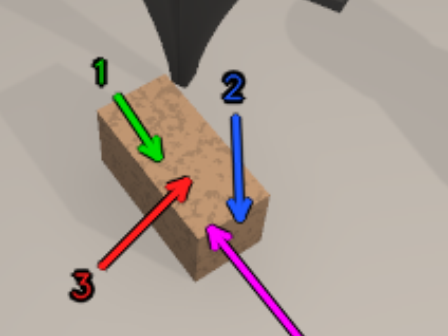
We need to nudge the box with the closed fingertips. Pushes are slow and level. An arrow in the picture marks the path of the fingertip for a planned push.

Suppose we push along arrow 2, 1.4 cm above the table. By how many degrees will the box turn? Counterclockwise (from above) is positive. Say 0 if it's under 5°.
-19
